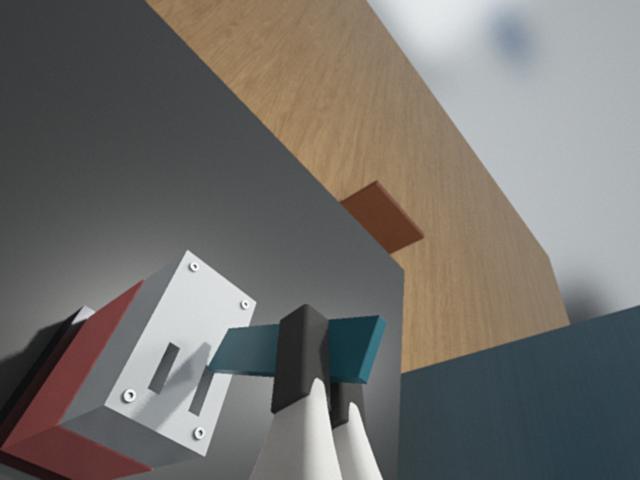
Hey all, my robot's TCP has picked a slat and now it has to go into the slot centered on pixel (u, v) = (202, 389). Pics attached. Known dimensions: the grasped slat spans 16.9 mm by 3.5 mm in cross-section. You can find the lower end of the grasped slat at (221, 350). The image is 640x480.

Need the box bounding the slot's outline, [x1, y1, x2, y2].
[187, 364, 215, 417]

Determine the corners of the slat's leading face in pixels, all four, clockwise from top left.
(228, 328), (235, 332), (213, 373), (206, 368)

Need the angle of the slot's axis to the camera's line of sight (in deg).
36

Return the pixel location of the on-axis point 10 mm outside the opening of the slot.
(219, 383)

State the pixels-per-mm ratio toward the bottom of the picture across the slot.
2.8

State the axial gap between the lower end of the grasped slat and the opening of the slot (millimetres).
6.2

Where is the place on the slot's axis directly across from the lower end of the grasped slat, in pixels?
(212, 386)

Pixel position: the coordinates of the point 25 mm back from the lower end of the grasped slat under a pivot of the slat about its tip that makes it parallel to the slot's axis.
(265, 330)

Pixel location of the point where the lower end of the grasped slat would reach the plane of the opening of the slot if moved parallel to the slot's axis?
(211, 354)

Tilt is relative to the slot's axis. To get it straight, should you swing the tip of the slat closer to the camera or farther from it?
closer

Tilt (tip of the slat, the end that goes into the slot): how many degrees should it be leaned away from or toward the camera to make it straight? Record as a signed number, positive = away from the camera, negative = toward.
-13°

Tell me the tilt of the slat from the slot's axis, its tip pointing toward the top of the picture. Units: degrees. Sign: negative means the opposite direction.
11

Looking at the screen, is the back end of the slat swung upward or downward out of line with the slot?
downward

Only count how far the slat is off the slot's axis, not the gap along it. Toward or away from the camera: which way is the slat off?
Away from the camera

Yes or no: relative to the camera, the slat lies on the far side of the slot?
Yes
